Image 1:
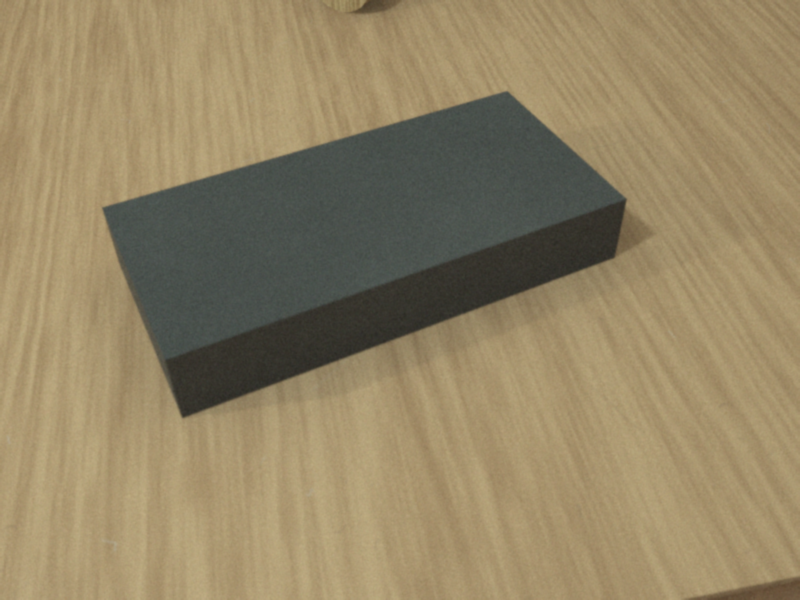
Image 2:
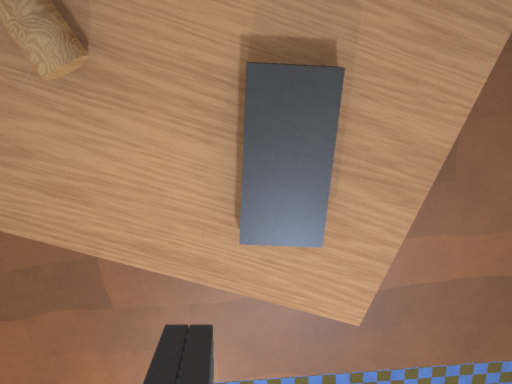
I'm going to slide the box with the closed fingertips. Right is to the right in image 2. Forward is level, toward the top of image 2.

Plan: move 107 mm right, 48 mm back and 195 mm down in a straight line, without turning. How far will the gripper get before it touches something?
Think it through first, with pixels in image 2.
Path of the gripper's tip: (190, 348) to (371, 208)
Height above the table: 208 mm to 13 mm
Nothing is in the way.
Answer: All the way
